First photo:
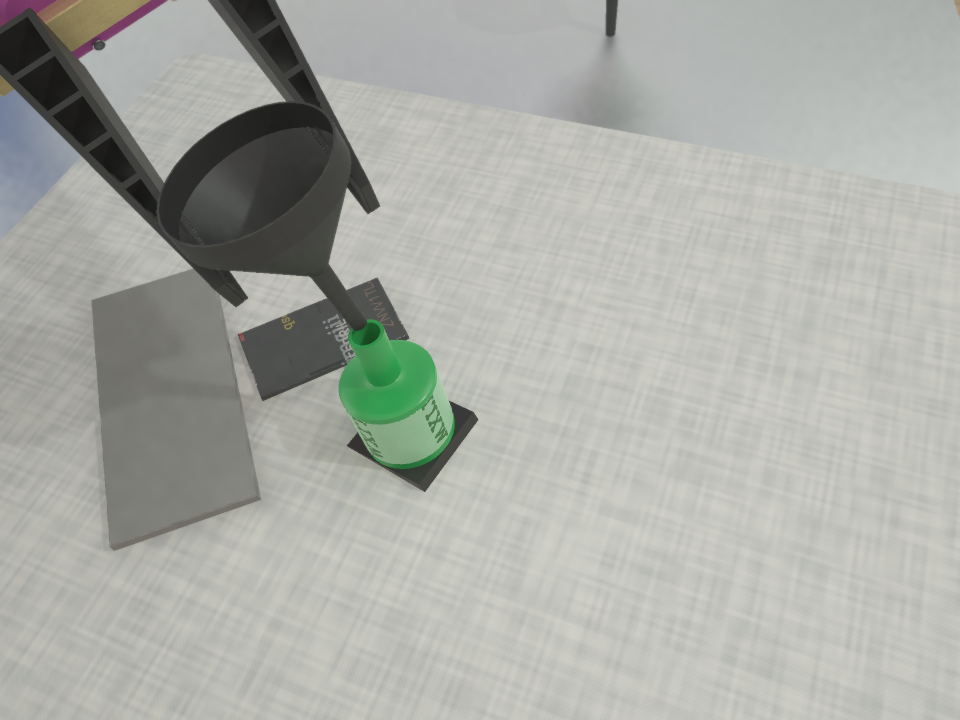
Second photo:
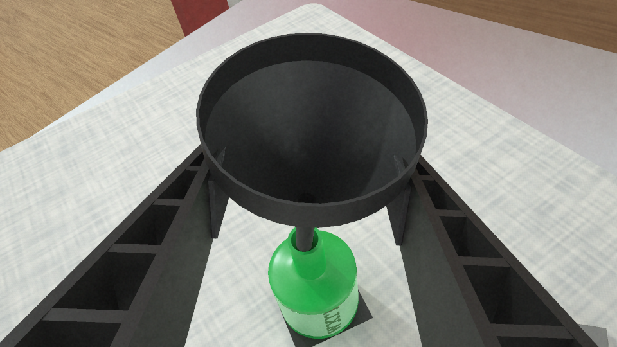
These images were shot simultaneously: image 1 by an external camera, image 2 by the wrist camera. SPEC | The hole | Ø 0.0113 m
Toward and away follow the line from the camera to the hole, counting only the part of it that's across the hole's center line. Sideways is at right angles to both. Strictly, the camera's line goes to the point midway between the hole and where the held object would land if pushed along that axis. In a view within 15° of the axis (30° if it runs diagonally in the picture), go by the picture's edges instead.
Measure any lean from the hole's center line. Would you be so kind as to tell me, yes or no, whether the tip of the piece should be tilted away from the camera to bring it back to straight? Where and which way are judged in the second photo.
No

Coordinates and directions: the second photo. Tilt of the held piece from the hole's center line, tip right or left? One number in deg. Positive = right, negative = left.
-8

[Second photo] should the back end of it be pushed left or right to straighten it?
left

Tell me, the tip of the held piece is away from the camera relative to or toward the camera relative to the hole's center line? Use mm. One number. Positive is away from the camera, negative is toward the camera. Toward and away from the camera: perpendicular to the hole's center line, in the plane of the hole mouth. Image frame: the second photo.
-3.6
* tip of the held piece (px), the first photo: [359, 323]
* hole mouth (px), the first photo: [365, 333]
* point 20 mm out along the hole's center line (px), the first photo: [349, 297]
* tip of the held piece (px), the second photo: [304, 244]
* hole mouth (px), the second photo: [304, 239]
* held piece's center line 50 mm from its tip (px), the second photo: [308, 171]
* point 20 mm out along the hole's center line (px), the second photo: [298, 213]
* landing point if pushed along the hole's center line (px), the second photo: [304, 247]
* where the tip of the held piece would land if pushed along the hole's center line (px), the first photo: [361, 328]

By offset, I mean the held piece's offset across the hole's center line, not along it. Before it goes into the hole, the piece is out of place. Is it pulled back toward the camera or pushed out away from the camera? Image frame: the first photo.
Pushed out

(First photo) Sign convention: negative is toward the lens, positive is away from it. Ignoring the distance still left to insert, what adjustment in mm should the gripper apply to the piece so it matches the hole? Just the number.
-3.6
